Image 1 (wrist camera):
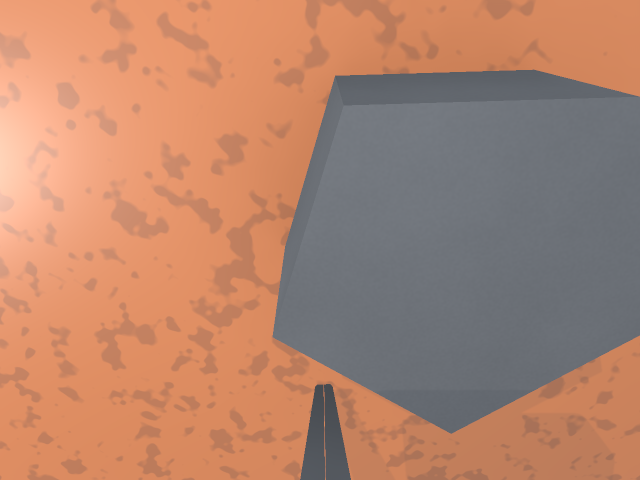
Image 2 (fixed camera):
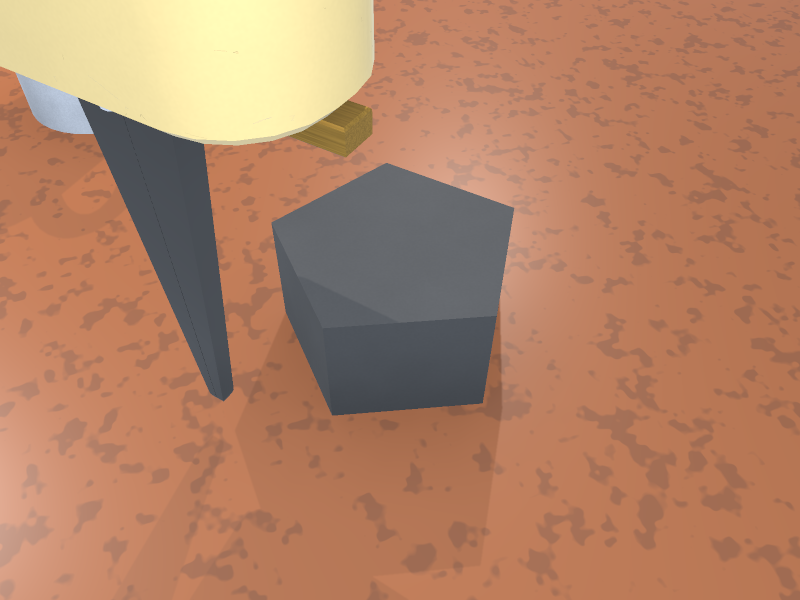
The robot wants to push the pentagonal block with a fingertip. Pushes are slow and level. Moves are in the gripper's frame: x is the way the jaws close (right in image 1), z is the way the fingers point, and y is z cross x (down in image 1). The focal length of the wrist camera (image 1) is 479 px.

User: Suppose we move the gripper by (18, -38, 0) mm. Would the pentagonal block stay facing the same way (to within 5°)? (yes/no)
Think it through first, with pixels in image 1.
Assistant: The push goes from (323, 389) to (386, 284).
In image 1, it goes mostly up.
The center of mass is at (444, 233). Projected to the push's height, it's at (433, 214).
The push's line passes through the center of mass.
Pushing up, through the center of mass, slides it with almost no turn.
Answer: yes
